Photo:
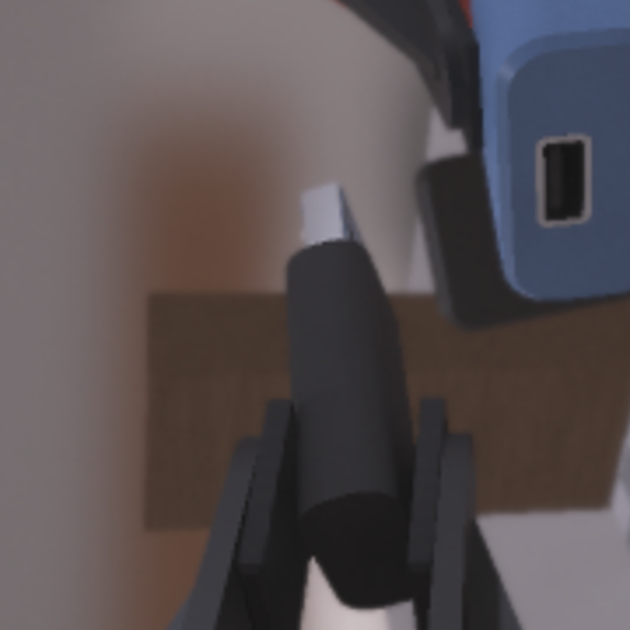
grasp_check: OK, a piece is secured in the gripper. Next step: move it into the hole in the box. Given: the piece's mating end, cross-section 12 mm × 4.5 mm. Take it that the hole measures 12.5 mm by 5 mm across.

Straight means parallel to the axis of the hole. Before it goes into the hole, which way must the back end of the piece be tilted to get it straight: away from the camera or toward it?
The back end must be tilted 2° away from the camera.

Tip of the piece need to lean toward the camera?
Yes

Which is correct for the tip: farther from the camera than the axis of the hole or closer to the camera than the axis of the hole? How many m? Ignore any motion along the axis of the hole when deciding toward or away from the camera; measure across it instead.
closer, 0.0075 m

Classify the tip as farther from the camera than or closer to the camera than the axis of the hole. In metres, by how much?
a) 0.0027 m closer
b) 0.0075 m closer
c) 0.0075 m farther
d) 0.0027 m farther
b

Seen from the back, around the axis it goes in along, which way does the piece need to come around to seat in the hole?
Clockwise

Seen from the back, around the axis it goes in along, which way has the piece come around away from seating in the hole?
Counterclockwise

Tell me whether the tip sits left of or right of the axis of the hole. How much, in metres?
left, 0.0273 m

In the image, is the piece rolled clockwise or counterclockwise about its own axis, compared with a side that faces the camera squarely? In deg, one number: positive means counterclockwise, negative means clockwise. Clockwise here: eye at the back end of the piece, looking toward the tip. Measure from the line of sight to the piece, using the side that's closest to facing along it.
+14

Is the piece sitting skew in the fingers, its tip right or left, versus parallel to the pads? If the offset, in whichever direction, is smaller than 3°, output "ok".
left

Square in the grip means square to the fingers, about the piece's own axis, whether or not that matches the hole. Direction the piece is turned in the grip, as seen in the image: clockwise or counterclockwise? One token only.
counterclockwise

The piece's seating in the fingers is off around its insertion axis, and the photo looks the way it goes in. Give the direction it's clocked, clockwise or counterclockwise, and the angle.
counterclockwise, 12°

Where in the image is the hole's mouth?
(563, 181)

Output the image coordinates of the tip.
(336, 225)

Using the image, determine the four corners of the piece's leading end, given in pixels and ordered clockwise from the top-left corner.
(299, 191), (338, 179), (370, 257), (333, 268)

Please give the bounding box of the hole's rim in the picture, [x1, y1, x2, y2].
[543, 139, 584, 221]

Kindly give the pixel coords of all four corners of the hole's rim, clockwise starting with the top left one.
(543, 143), (584, 139), (583, 217), (544, 221)

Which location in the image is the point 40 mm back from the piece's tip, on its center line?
(363, 505)

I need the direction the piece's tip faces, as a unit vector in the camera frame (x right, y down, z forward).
[-0.17, -0.61, 0.78]

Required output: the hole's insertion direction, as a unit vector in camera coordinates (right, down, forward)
[-0.12, -0.64, 0.76]

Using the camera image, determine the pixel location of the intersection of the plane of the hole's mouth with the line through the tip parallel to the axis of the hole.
(334, 164)
